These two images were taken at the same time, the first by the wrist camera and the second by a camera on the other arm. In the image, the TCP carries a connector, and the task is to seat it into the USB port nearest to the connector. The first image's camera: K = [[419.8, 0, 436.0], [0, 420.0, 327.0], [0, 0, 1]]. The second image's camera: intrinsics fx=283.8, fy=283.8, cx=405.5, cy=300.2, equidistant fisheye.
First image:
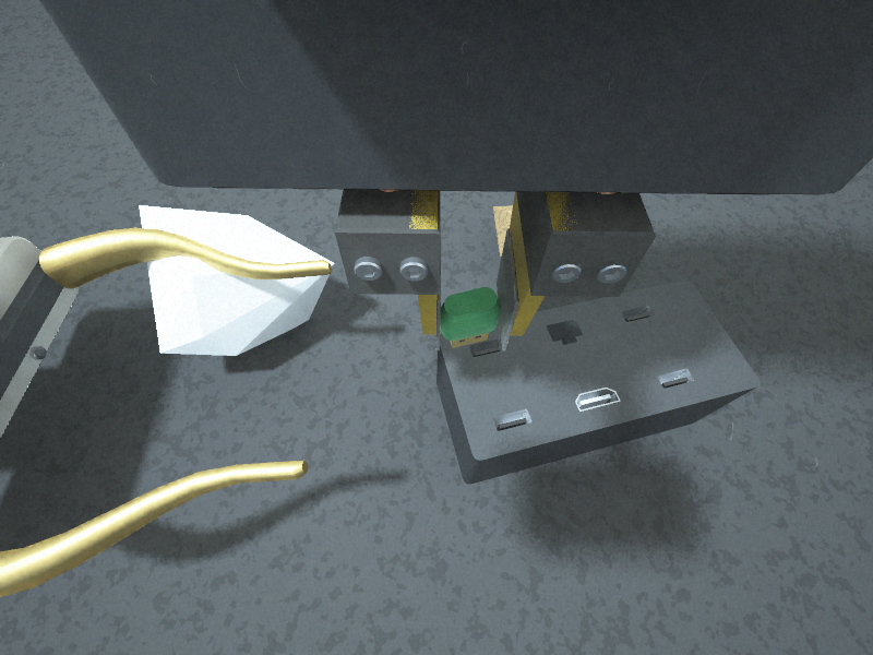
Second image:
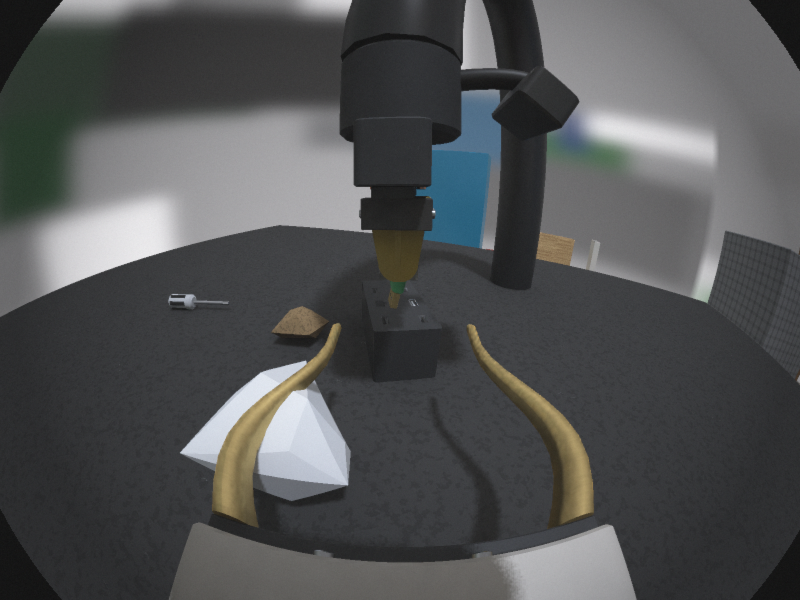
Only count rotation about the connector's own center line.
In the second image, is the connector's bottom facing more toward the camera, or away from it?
away
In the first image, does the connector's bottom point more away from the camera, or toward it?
away
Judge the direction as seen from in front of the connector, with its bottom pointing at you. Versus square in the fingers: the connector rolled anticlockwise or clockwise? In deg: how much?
clockwise, 14°
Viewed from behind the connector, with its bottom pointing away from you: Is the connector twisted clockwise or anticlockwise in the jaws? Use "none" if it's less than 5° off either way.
anticlockwise
